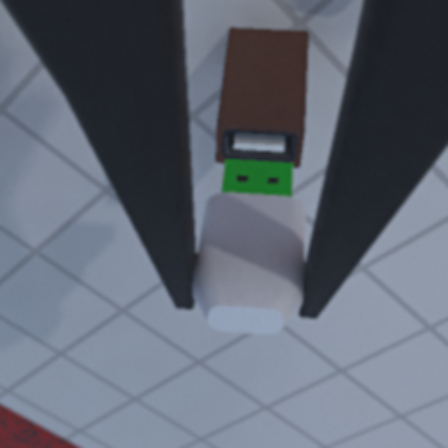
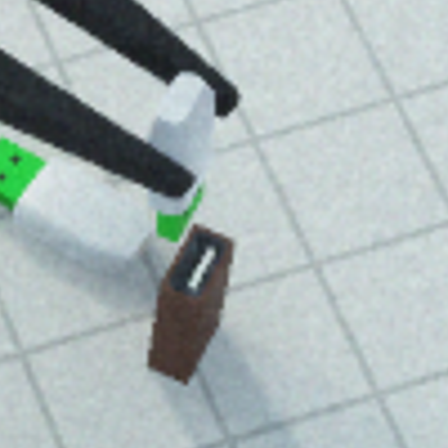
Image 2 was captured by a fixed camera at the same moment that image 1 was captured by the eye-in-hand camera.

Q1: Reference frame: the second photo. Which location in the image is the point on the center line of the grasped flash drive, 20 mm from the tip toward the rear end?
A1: (180, 155)
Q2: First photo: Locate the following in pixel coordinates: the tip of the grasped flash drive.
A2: (258, 171)
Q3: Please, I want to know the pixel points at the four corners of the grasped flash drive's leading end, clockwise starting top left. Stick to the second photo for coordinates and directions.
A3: (182, 187), (204, 195), (177, 244), (155, 235)
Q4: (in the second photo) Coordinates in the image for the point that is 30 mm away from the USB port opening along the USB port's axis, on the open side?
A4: (212, 181)
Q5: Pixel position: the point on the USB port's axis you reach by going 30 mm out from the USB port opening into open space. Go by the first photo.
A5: (249, 258)
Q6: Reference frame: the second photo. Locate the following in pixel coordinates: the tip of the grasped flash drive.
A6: (180, 215)
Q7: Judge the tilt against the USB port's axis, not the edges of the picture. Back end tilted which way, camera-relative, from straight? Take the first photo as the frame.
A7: Toward the camera.
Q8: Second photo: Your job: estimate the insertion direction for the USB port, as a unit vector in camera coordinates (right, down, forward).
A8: [0.00, 0.50, 0.87]
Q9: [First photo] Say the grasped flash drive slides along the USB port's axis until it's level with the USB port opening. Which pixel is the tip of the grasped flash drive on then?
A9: (262, 122)
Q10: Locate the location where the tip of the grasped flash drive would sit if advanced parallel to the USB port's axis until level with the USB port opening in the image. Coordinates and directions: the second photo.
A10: (173, 252)
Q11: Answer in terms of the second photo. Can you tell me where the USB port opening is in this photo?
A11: (197, 264)
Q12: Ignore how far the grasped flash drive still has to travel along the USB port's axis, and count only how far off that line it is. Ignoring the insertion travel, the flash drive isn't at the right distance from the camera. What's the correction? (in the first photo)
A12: Move it farther from the camera.
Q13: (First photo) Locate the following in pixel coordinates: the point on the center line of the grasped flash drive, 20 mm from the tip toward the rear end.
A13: (252, 243)
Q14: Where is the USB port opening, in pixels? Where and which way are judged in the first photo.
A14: (259, 146)
